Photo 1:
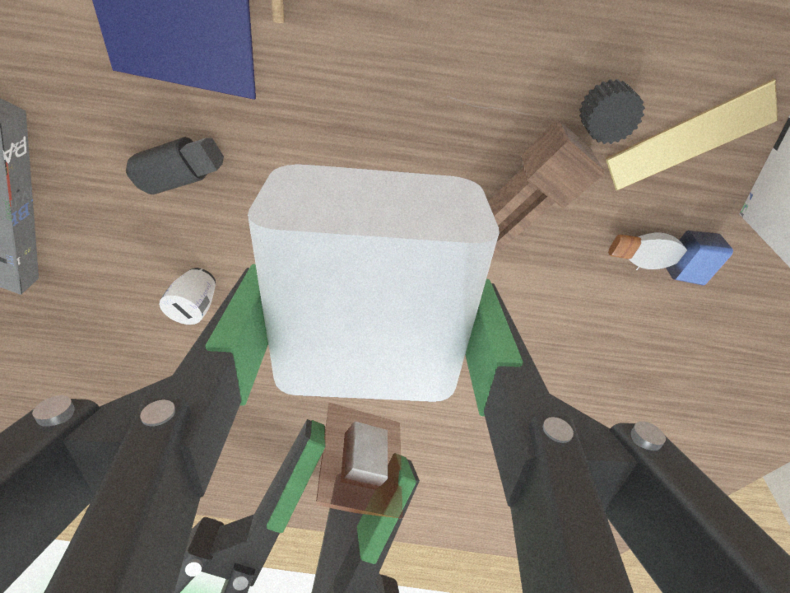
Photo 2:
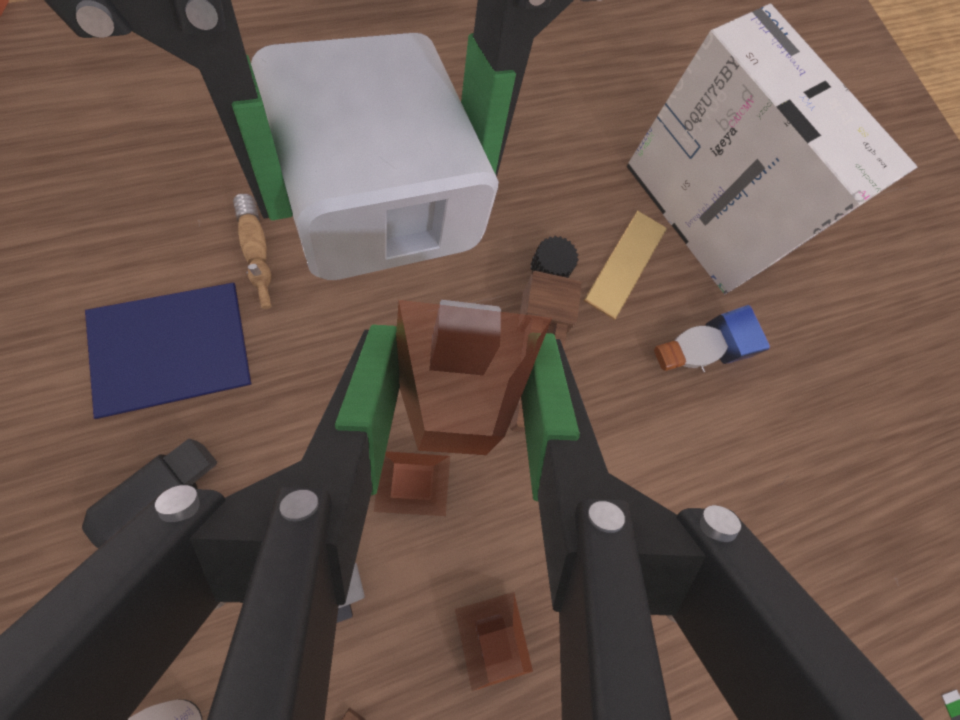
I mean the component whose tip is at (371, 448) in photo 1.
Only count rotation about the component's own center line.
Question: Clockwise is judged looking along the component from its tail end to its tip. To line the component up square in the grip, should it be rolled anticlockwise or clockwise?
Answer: Anticlockwise

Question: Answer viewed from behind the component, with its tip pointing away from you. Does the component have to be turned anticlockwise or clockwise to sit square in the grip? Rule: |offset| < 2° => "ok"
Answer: Anticlockwise

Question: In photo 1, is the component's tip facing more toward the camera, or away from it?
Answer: Toward

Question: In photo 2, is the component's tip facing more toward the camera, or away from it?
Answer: Away
